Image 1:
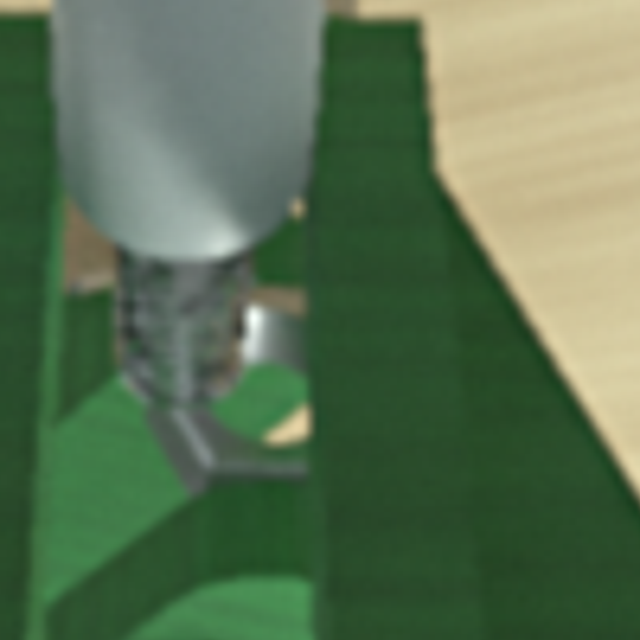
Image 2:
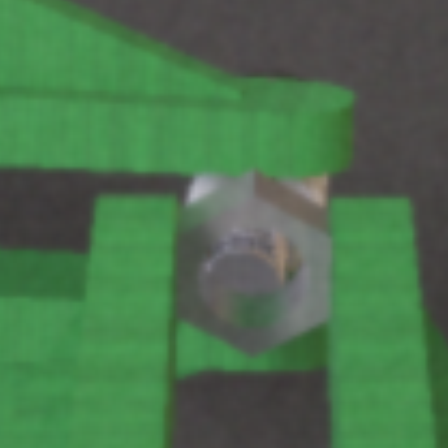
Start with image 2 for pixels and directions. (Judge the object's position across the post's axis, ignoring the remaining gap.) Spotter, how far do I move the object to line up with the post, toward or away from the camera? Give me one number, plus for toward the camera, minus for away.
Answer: -4.2 mm
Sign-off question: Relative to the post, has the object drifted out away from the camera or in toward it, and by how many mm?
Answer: In toward the camera, 4.2 mm
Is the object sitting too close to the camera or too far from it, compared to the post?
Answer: Too close
